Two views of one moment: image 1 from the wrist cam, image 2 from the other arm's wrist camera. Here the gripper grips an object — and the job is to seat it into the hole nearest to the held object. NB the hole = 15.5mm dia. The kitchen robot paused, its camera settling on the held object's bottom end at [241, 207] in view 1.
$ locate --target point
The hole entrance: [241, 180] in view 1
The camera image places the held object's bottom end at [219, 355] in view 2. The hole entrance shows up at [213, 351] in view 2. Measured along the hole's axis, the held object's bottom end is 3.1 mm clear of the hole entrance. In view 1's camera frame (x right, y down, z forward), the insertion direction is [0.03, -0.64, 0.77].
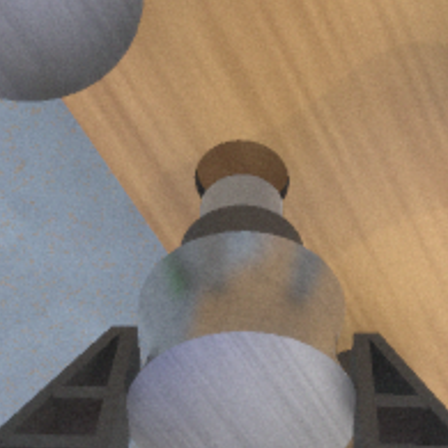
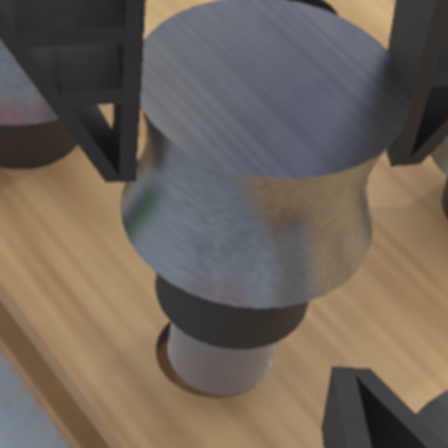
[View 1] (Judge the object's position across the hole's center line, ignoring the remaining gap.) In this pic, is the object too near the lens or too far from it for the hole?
Too far
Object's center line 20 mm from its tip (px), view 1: [242, 285]
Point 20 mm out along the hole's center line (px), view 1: [235, 255]
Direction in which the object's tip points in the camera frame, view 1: [-0.02, -0.65, 0.76]
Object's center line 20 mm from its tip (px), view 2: [239, 249]
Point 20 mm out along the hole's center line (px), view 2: [224, 248]
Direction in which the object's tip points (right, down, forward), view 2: [-0.05, 0.66, 0.75]
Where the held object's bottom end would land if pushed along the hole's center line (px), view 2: [217, 370]
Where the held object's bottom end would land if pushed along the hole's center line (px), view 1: [242, 196]
